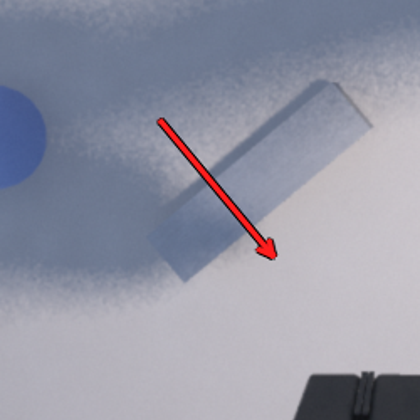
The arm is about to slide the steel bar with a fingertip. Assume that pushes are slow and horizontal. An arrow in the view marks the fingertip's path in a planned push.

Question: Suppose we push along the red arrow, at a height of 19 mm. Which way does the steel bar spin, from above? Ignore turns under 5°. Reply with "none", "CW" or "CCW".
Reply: CCW
